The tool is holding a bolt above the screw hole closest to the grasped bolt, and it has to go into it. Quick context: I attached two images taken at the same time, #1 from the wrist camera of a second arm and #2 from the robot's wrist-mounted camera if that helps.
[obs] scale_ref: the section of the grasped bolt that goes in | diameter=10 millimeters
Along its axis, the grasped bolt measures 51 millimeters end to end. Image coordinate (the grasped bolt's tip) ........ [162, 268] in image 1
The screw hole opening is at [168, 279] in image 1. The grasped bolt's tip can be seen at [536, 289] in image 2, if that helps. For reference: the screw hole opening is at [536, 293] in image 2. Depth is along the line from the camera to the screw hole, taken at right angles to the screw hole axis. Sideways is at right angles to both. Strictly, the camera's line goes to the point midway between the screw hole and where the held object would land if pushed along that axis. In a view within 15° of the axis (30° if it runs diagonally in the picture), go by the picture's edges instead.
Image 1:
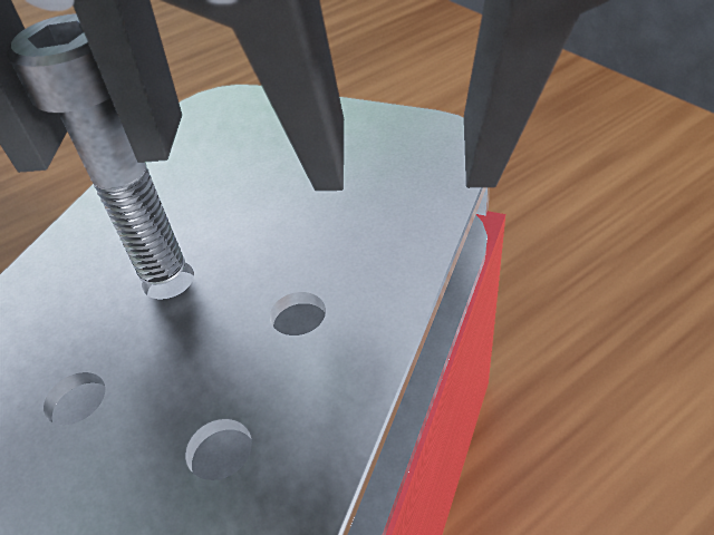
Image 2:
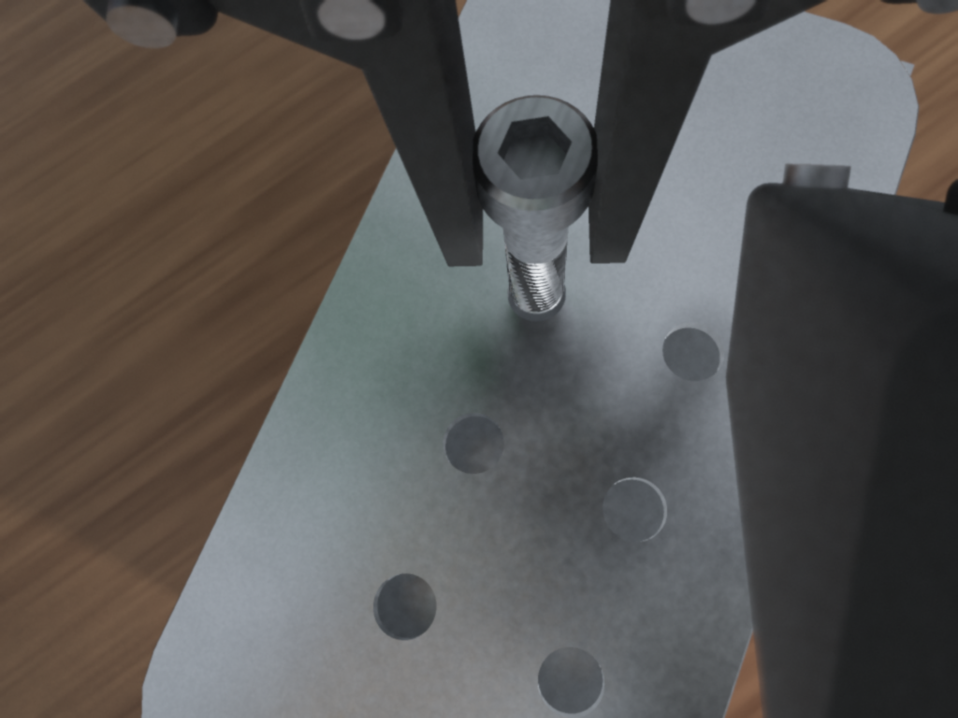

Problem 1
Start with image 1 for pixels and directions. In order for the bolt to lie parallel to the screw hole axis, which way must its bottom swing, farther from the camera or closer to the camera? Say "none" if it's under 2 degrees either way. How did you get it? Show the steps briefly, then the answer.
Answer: If it were straight, the bolt would be seen about 49° from end-on
It's seen about 49° from end-on
Its top leans 49 - 49 = 0°
So: none
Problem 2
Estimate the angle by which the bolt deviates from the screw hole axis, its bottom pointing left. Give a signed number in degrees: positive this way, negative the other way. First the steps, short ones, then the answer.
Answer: Bottom at [162, 268]
50 mm back along its center line: [59, 38]
If it were straight, that would be at [58, 38]
The difference has a component of 0.6 px right
At about 7.0 px/mm, that's 0.6 / 7.0 = 0.1 mm
Its top leans asin(0.1 / 50) = 0° that way
So: 0
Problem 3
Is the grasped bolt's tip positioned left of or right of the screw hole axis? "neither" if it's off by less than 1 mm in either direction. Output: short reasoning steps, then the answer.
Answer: Bottom at [162, 268], screw hole at [168, 279]
Gap along the axis ≈ 3.7 mm
Pushed straight in, it lands at [167, 280]
Its miss has a component of 1.2 px left
Scale that way ≈ 4.95 px/mm
Offset = 1.2 / 4.95 = 0.2 mm
So: neither
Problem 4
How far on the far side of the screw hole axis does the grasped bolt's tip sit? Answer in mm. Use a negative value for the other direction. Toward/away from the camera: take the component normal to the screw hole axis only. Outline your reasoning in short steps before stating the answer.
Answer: Image 1: bottom at [162, 268], screw hole at [168, 279]
Image 2: bottom at [536, 289], screw hole at [536, 293]
Let g be the gap along the axis, d the offset away from image 1's camera, and s the offset to the right in image 1
s ≈ -0.2 mm
In image 1 it looks 2.5 mm out along the axis: 0.74 g + 0.68 d = 2.5
In image 2 it looks 0.8 mm out along the axis: 0.32 g + 0.84 d + 0.44 s = 0.8
Solving: g = 3.7 mm, d = -0.4 mm
So: -0.4
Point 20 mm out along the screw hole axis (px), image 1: [135, 207]
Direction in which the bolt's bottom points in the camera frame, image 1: [0.09, 0.69, 0.72]
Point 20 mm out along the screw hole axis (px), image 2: [536, 253]
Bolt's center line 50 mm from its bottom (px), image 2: [534, 150]
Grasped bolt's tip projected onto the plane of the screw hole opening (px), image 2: [536, 295]
